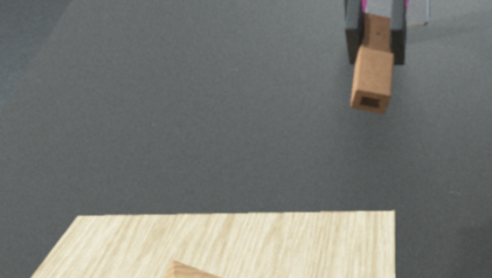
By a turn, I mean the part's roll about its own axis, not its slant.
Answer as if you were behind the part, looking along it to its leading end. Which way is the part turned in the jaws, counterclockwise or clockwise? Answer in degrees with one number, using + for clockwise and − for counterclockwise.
-16
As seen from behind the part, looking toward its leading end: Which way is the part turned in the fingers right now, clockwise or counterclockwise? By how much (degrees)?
16° counterclockwise
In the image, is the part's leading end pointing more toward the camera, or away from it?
toward
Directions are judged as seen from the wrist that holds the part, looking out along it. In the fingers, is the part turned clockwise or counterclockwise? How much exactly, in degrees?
16° counterclockwise
